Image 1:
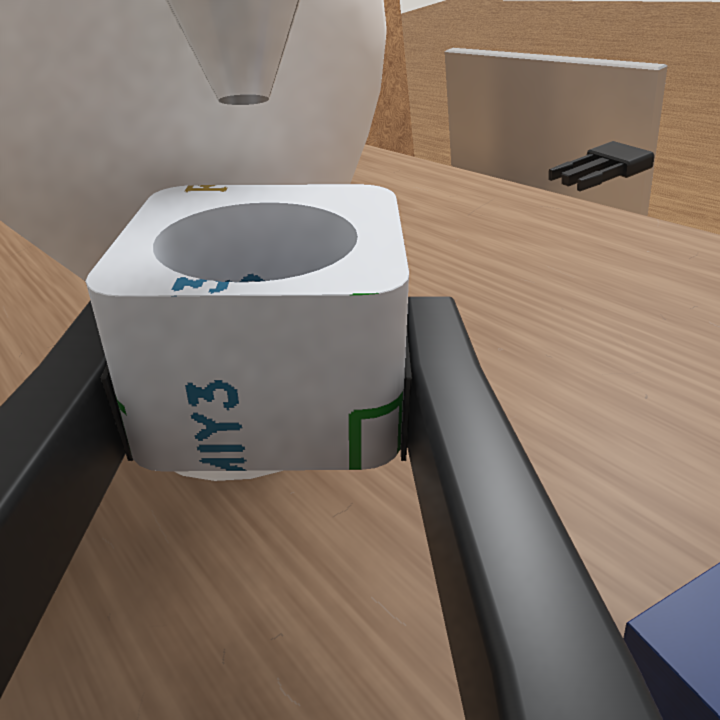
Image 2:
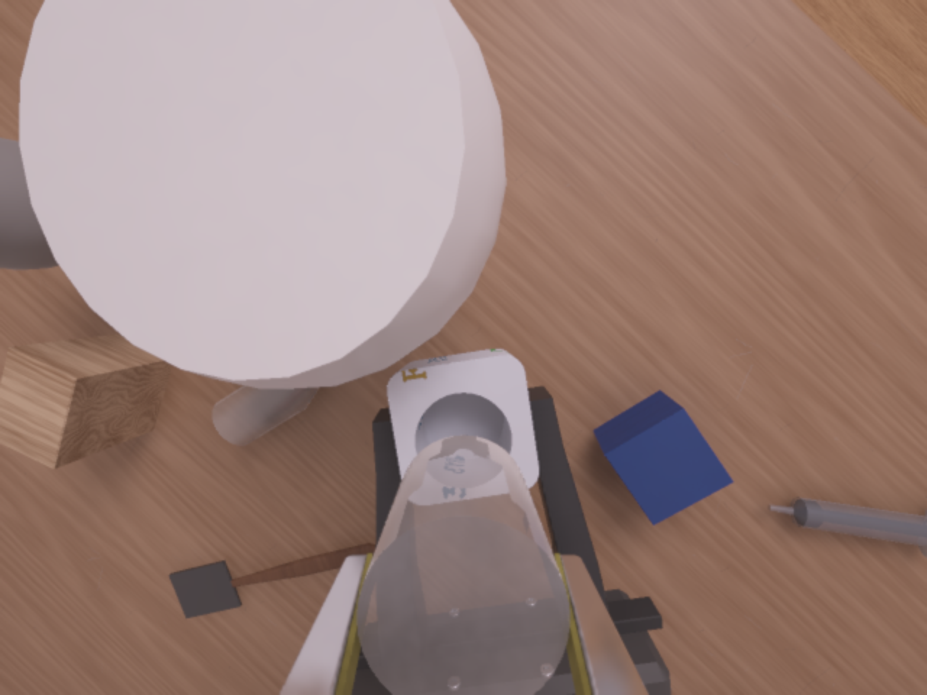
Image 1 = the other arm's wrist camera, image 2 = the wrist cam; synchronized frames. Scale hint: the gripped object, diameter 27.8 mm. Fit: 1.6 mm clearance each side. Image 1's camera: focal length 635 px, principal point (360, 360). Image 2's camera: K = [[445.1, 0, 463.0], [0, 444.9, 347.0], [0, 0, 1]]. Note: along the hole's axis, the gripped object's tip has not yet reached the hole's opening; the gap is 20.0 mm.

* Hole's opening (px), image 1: (257, 237)
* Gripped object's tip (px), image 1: (243, 99)
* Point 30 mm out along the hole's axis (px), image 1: (235, 16)
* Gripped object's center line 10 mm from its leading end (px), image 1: (235, 16)
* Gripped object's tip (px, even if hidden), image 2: (463, 461)
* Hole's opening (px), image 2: (463, 440)
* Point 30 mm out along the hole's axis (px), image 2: (463, 473)
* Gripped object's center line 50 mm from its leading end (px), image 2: (463, 560)
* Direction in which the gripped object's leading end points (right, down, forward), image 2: [0.00, -0.07, 1.00]
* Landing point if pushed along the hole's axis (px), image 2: (463, 440)
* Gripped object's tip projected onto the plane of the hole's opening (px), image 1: (257, 237)
